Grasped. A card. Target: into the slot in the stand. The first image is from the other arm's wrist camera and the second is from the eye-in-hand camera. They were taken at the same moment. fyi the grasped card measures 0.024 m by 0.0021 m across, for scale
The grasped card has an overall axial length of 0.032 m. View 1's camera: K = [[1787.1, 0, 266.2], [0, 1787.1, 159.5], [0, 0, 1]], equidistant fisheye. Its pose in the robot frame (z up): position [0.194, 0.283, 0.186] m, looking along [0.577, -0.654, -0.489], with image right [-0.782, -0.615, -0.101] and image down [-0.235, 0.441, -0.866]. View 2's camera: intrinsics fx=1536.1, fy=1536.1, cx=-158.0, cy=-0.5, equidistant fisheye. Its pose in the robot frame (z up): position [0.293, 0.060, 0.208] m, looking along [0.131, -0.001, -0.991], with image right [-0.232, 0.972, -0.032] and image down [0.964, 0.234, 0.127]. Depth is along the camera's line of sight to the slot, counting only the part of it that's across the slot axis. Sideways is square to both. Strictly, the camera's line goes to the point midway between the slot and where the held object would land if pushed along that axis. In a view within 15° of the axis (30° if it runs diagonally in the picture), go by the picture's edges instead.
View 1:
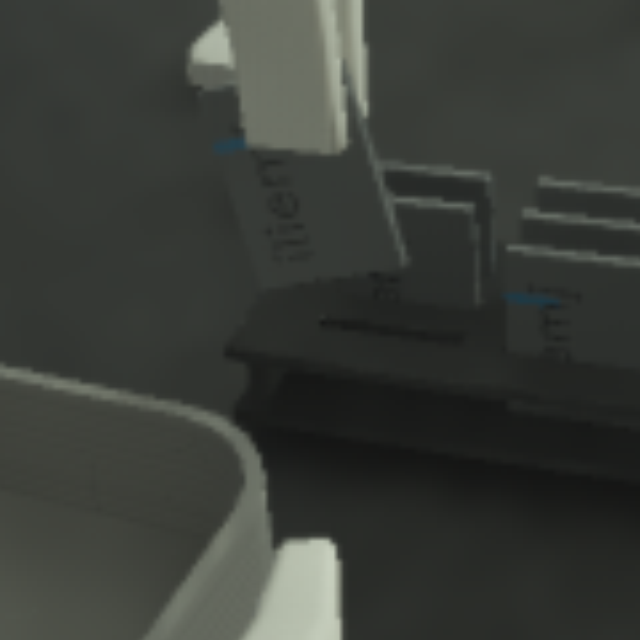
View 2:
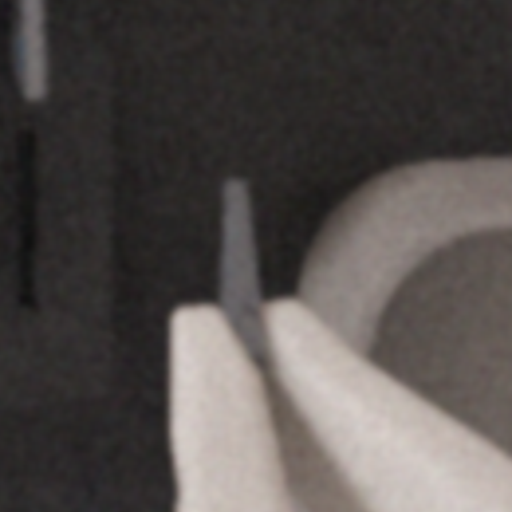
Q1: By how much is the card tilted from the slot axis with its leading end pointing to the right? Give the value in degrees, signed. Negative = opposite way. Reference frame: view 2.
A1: 15
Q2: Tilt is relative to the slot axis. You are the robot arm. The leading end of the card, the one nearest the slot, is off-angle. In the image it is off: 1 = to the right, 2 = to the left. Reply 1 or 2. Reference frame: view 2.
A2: 1
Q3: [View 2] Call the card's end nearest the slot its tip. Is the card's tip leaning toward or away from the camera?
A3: It's leaning toward the camera.
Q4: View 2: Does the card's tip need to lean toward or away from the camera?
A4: It needs to lean away from the camera.
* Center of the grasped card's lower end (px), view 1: (334, 277)
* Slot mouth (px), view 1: (391, 330)
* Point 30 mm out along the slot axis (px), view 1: (378, 174)
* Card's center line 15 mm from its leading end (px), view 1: (304, 184)
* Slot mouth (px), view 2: (27, 223)
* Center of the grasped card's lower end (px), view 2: (231, 269)
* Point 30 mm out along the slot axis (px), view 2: (50, 295)
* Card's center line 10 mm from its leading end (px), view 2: (235, 320)
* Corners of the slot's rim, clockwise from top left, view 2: (14, 131), (35, 130), (39, 311), (20, 312)
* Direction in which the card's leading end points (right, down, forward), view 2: [0.17, -0.41, 0.90]
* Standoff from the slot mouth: 24.7 mm
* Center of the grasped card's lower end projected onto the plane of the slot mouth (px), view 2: (191, 213)
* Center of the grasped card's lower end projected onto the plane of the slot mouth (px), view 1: (347, 408)
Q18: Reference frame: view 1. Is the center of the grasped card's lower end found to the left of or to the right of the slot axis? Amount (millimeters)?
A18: 8.2 mm left
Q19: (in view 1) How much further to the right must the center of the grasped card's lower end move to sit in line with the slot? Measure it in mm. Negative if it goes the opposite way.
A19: 8.2
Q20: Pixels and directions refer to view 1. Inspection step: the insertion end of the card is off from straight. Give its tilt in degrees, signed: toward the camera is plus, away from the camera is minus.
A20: 15°
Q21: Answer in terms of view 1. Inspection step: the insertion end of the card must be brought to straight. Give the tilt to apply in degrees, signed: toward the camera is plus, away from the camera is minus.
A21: -15°
